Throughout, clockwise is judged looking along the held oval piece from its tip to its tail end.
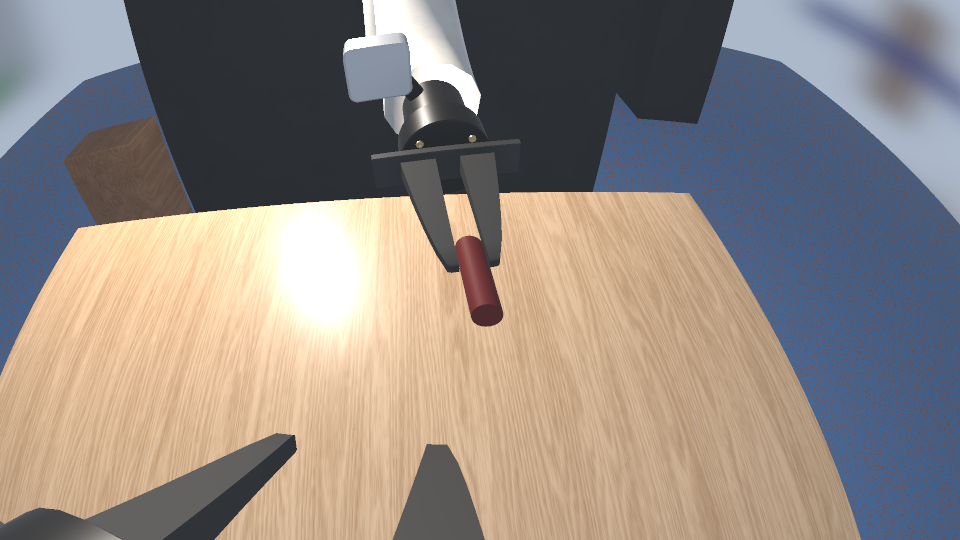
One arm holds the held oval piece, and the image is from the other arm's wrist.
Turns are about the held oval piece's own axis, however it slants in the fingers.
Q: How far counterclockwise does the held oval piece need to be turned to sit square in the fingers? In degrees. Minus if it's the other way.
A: -21
